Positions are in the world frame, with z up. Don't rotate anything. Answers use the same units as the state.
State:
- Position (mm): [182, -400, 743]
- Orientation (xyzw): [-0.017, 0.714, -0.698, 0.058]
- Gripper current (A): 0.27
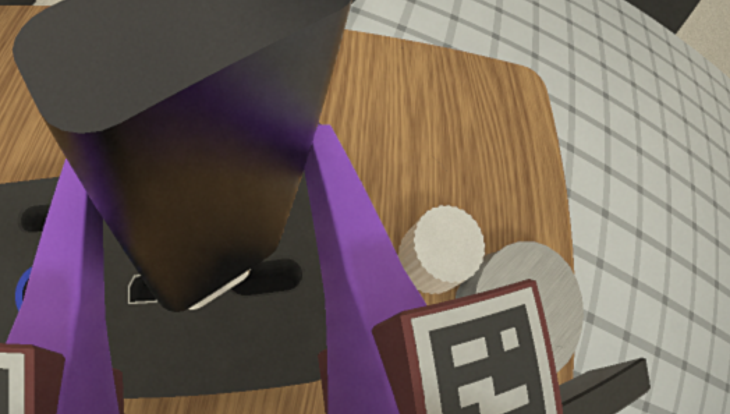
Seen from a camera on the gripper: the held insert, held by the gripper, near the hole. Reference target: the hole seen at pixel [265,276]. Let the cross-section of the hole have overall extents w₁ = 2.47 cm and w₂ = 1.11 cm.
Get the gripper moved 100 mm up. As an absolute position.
[182, -400, 843]
